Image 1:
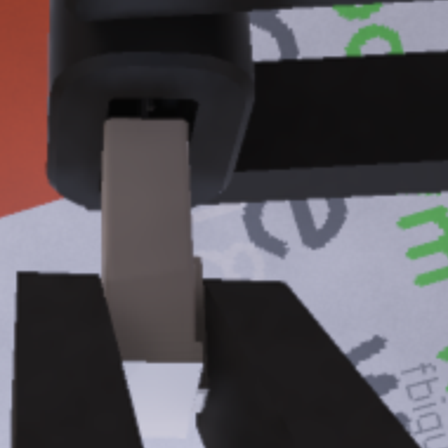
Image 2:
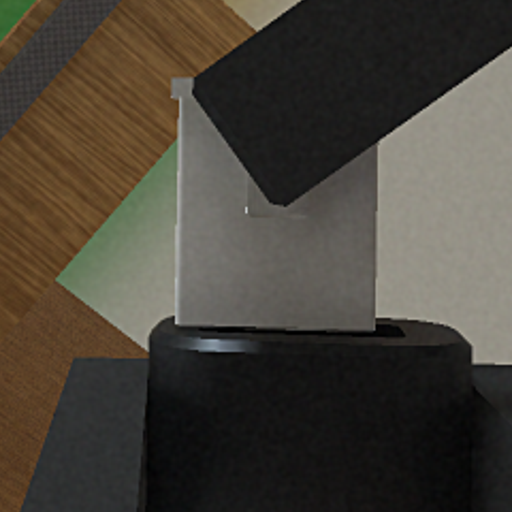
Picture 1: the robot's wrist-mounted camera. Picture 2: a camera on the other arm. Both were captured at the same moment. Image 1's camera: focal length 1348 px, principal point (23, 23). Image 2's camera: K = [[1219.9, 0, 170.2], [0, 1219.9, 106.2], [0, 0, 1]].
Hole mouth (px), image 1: (145, 149)
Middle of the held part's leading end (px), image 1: (141, 165)
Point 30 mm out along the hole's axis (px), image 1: (153, 429)
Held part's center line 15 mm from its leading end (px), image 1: (144, 295)
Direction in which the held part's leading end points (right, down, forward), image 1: [0.03, -0.83, 0.56]
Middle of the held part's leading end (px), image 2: (272, 324)
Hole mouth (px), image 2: (300, 328)
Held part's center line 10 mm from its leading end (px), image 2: (274, 231)
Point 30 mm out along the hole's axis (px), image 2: (305, 49)
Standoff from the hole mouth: 0 mm
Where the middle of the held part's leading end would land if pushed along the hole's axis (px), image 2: (272, 326)
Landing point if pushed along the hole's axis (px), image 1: (141, 162)
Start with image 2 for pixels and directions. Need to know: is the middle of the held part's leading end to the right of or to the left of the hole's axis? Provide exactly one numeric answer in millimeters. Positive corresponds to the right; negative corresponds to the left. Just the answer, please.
-3
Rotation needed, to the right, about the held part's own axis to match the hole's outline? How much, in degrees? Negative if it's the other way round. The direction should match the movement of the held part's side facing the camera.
-2
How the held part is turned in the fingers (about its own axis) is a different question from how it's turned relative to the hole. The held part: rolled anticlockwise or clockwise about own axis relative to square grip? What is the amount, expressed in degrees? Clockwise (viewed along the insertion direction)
3° anticlockwise
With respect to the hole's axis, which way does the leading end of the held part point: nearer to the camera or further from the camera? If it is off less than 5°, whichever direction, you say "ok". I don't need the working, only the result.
ok
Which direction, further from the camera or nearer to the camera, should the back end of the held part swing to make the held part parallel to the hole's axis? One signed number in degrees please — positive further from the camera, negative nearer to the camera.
0
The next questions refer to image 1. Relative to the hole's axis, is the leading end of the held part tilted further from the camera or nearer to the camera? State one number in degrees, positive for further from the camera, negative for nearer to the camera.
0
